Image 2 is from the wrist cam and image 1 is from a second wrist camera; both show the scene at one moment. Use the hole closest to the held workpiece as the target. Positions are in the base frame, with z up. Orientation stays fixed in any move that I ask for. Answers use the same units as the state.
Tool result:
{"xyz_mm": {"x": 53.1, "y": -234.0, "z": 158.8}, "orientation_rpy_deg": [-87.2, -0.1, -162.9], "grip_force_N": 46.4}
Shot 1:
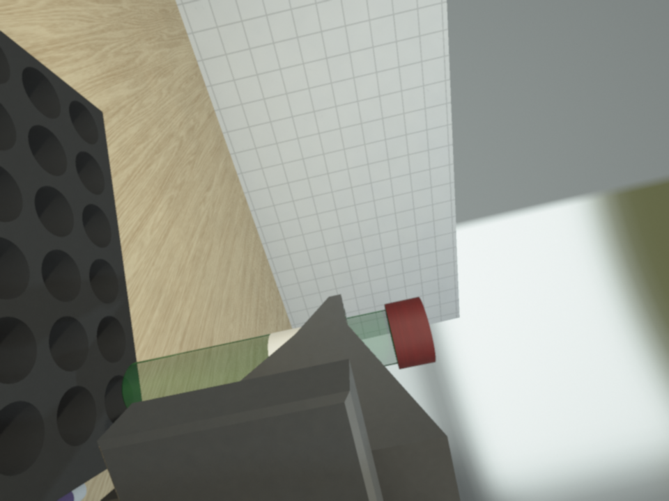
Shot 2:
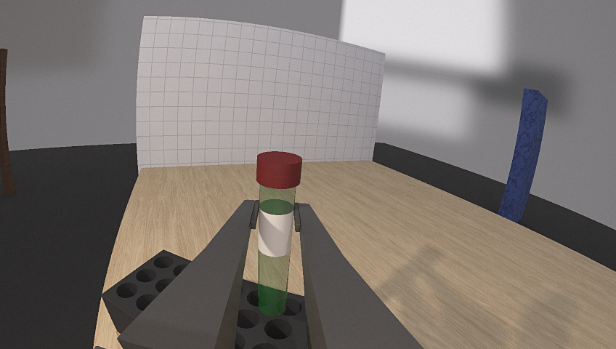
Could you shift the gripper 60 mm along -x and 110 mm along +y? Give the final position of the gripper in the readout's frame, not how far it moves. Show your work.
Now at {"x": 53.1, "y": -234.0, "z": 158.8}
Move by {"x": -60.0, "y": 110.0, "z": 0.0}
x: 53.1 - 60.0 = -6.9
y: -234.0 + 110.0 = -124.0
z: 158.8 + 0.0 = 158.8
Answer: {"x": -6.9, "y": -124.0, "z": 158.8}
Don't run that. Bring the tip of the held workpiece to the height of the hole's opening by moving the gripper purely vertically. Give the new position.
{"x": 53.1, "y": -234.0, "z": 134.9}
